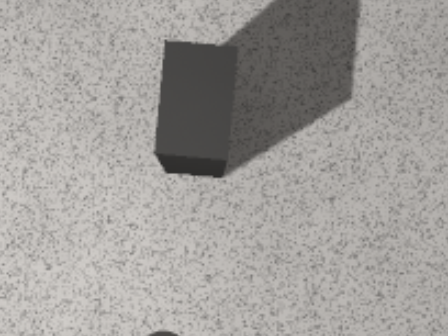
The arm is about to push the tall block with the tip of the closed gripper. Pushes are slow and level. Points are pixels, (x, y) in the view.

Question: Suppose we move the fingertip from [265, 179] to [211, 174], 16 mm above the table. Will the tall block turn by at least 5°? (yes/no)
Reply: yes
